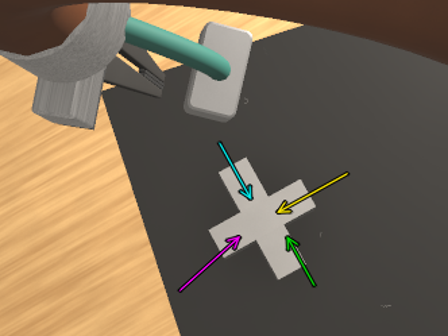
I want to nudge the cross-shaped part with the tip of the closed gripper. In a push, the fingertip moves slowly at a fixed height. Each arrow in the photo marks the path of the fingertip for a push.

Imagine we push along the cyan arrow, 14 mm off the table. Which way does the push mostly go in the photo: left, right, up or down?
down

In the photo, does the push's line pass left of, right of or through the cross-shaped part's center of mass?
Through it

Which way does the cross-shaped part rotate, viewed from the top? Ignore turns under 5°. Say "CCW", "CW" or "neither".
neither
